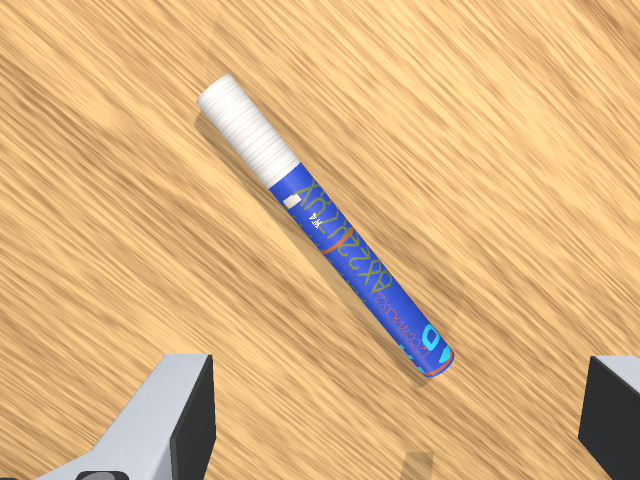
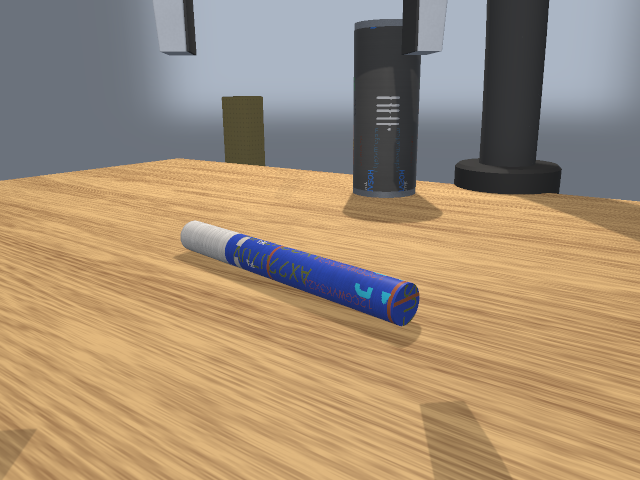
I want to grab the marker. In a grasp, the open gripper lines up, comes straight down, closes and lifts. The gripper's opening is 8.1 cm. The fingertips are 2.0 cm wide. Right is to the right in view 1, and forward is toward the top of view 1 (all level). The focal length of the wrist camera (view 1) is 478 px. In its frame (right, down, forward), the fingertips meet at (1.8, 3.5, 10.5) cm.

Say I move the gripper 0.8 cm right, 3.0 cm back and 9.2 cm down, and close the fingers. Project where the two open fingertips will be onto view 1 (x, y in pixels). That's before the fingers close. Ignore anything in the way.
(280, 340) and (472, 340)

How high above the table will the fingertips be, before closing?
0.4 cm

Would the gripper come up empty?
No

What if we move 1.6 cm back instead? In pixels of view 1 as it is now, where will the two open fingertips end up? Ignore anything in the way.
(218, 459) and (574, 459)

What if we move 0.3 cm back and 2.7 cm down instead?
(235, 350) and (528, 351)

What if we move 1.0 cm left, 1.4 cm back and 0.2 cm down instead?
(173, 448) and (526, 448)

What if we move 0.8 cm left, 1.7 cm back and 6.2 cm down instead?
(230, 343) and (460, 344)

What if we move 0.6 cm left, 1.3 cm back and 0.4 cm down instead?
(195, 437) and (541, 438)

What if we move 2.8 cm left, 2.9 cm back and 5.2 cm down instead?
(167, 388) and (406, 389)
